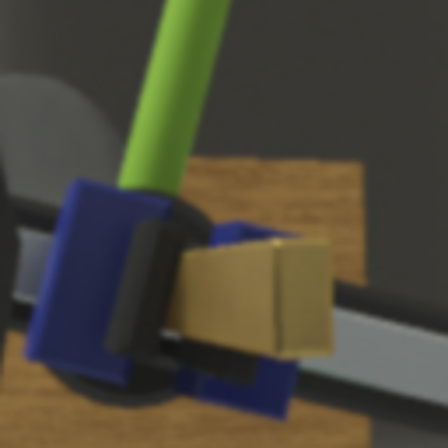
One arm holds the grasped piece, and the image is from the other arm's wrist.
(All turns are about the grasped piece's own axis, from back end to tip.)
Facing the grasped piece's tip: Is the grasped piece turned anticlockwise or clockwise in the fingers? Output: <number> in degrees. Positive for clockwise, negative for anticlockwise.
-15.2
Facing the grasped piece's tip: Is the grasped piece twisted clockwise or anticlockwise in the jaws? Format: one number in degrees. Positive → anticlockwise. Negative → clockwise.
15.2
